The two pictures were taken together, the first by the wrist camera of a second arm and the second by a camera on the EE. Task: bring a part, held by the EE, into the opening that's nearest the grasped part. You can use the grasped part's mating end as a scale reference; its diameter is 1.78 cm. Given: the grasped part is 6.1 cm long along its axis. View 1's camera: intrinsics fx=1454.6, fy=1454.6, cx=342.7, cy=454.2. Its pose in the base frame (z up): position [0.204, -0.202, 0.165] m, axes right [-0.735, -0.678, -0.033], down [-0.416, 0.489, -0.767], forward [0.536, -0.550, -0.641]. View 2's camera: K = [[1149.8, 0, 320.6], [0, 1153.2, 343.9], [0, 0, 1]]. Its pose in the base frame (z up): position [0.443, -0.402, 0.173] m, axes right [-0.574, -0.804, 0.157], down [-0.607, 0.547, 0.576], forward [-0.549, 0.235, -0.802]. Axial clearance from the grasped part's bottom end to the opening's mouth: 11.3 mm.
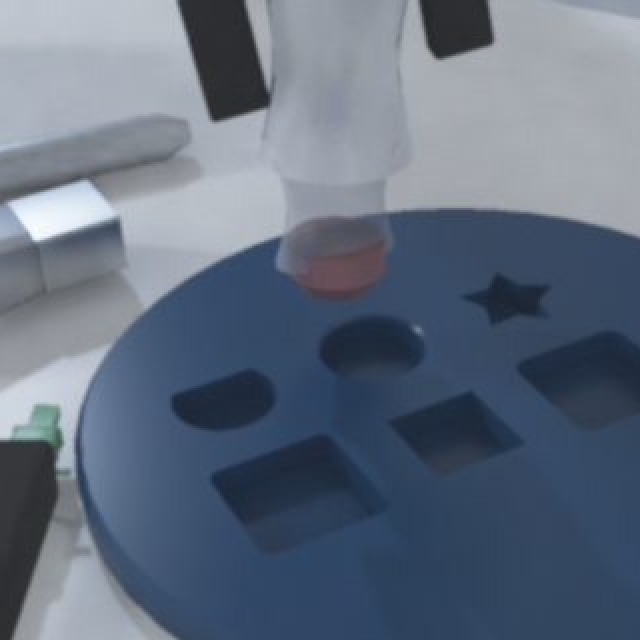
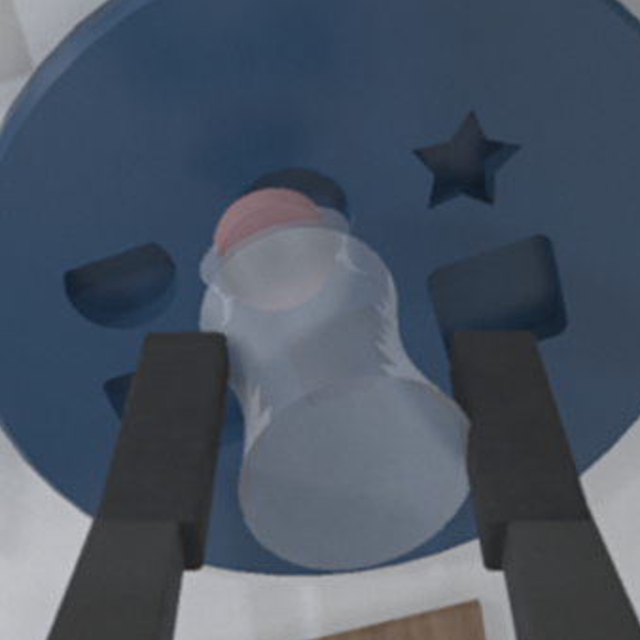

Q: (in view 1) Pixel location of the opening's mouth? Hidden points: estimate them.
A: x=372, y=346
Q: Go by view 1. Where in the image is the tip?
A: x=335, y=283
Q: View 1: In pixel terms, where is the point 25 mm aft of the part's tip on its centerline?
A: x=335, y=156
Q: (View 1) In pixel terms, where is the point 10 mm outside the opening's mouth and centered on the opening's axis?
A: x=371, y=301
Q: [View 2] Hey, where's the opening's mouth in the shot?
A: x=292, y=224
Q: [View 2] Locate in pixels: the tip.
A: x=267, y=231
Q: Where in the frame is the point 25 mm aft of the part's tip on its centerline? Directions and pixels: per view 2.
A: x=298, y=313
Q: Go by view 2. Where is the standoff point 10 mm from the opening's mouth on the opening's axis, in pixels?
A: x=301, y=255
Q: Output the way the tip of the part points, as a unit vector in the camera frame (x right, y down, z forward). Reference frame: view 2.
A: [-0.21, -0.53, 0.82]
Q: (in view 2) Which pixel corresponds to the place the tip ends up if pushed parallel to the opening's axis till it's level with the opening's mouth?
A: x=259, y=196
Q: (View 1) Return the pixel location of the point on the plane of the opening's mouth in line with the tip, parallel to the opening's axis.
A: x=337, y=333
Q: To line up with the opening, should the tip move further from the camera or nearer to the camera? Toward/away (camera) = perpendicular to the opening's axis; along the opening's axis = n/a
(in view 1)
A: Nearer
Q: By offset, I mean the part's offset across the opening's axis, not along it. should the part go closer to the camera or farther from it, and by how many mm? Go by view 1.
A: closer to the camera, 4.4 mm
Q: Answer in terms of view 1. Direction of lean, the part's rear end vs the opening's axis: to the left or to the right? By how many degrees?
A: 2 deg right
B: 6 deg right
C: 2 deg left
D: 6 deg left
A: A
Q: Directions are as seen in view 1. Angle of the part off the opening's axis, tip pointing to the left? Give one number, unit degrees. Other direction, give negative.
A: 2
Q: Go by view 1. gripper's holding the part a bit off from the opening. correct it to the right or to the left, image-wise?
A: to the right
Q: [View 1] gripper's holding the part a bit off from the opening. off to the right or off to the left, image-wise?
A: to the left
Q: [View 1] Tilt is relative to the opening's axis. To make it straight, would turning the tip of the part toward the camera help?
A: No
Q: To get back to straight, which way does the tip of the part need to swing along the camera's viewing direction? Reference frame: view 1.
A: Away from the camera
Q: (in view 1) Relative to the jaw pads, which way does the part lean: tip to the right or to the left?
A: Left
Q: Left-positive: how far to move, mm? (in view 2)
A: -4.2 mm
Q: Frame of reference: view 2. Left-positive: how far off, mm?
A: 4.2 mm
